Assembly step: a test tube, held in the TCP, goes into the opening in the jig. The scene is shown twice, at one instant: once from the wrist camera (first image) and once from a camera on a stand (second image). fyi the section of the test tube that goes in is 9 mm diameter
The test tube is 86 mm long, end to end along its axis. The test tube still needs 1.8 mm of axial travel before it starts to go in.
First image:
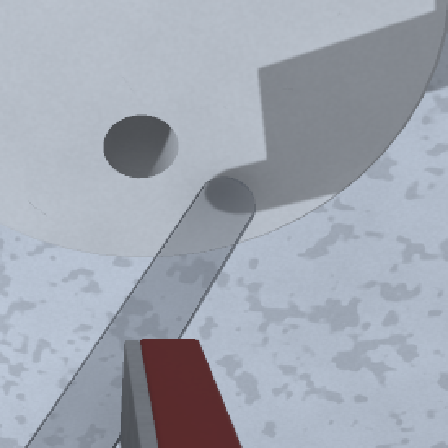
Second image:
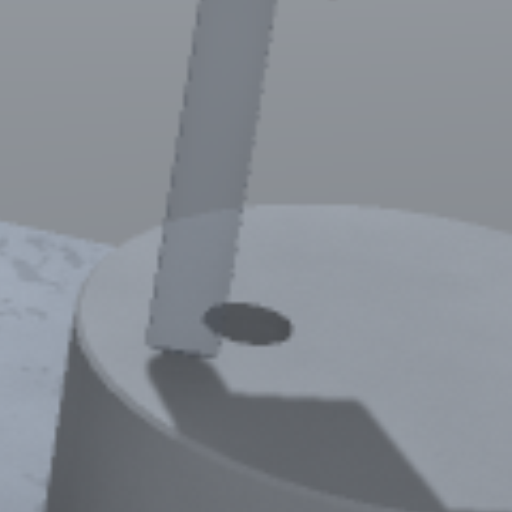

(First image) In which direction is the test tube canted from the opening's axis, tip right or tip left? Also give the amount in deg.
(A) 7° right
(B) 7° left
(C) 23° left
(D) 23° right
D
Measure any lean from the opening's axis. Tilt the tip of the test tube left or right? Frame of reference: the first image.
Left
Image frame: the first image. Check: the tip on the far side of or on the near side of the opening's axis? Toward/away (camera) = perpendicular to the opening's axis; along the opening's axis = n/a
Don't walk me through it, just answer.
Far side
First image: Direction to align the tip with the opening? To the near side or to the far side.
Near side
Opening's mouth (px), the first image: (140, 146)
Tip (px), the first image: (229, 199)
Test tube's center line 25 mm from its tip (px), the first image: (169, 292)
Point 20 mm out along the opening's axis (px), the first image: (143, 225)
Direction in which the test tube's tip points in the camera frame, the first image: [0.47, -0.50, 0.73]
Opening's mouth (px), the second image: (248, 323)
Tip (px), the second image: (181, 352)
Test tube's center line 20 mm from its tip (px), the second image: (207, 188)
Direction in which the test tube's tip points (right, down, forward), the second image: [-0.14, 0.98, 0.15]
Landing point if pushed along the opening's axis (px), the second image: (179, 365)
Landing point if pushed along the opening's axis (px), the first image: (228, 192)
